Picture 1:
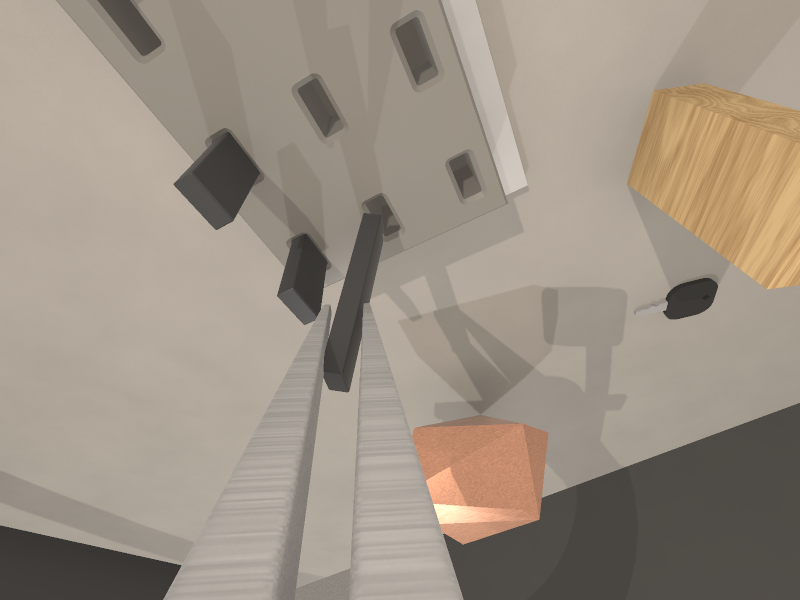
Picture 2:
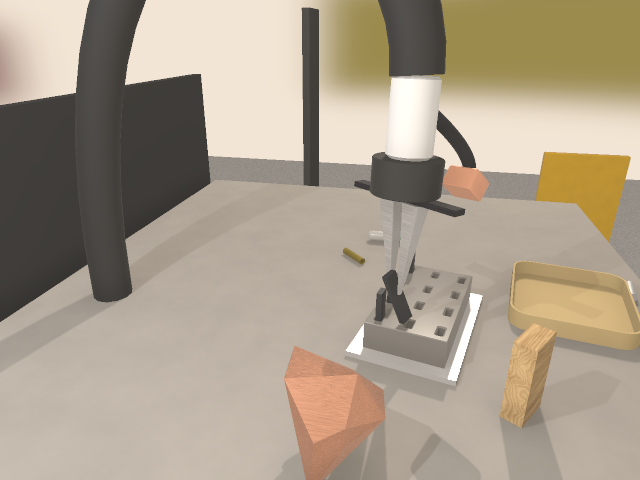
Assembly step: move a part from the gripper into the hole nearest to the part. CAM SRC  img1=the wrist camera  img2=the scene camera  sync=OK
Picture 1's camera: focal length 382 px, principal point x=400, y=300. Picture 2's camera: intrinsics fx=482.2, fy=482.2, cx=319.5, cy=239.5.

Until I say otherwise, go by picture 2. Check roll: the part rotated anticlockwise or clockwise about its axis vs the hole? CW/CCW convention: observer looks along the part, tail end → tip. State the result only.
Clockwise

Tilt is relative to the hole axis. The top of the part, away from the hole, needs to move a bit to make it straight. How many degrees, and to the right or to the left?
20.7° to the right

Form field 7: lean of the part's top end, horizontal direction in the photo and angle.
Left, 20.7°

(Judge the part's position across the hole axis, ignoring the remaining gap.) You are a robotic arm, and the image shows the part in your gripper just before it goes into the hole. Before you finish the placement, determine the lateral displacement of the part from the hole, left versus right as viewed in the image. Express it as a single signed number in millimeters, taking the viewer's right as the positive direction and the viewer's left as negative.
-4.2 mm

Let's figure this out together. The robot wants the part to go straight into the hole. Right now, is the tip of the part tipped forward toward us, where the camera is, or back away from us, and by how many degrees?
Back away from us, 6.0 degrees.

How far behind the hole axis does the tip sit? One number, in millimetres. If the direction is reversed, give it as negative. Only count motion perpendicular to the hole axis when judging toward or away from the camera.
1.1

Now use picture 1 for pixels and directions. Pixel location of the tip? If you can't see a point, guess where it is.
x=373, y=228

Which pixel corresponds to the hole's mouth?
x=383, y=218

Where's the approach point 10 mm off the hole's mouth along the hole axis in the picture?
x=385, y=231

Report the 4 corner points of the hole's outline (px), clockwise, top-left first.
x=364, y=205, x=382, y=196, x=402, y=231, x=385, y=239

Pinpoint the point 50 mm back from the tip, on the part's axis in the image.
x=343, y=349

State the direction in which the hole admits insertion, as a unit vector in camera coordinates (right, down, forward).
[-0.07, -0.63, 0.77]

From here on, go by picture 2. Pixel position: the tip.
x=405, y=319

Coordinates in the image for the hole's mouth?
x=409, y=323

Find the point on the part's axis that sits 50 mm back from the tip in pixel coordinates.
x=391, y=281

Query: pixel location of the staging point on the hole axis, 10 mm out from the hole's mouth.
x=410, y=315

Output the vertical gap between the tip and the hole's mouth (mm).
3.8 mm

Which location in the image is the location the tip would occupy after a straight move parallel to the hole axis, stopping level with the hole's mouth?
x=405, y=322

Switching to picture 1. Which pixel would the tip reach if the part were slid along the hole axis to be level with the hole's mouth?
x=373, y=223

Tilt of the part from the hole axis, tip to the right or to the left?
Right

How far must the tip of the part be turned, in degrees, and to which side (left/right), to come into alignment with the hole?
12.8 degrees, left
